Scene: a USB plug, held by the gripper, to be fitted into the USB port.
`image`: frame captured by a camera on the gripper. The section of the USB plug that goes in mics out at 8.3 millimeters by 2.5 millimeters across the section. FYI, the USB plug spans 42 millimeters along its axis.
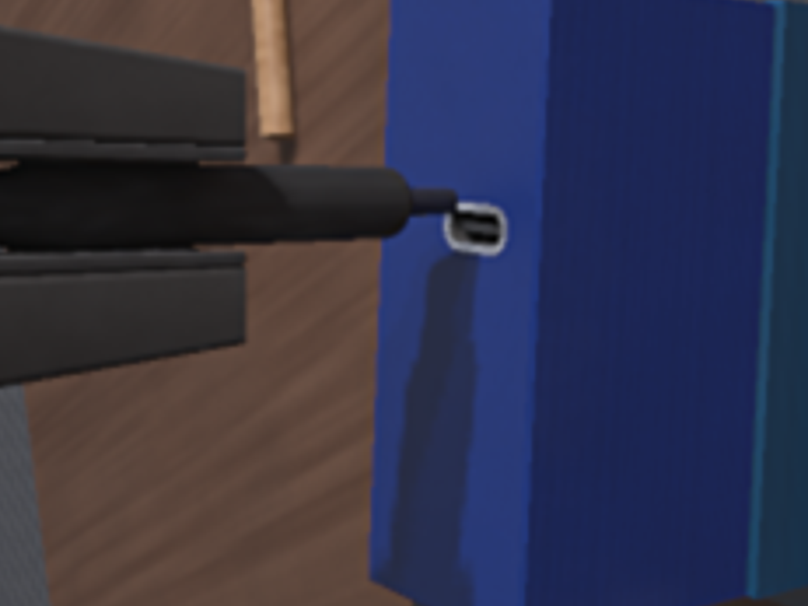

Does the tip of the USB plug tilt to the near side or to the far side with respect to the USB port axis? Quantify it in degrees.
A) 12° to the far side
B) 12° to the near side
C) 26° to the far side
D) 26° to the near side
A
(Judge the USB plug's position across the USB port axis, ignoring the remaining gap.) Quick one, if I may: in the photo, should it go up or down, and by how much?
Down, 2.4 mm
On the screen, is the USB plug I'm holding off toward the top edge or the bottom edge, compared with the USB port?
top
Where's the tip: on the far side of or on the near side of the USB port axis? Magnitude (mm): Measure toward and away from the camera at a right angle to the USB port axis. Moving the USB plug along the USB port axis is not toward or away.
Far side, 1.8 mm
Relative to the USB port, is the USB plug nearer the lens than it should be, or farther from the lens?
Farther
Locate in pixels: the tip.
(428, 201)
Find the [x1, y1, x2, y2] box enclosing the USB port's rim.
[449, 209, 502, 247]
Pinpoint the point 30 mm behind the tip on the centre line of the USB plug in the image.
(123, 206)
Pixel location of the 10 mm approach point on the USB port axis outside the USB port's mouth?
(377, 228)
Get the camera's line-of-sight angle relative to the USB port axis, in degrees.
57°
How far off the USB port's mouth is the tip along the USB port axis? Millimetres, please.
3.8 mm
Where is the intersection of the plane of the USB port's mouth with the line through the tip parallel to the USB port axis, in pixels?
(464, 202)
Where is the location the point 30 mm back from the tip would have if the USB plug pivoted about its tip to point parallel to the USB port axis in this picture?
(82, 198)
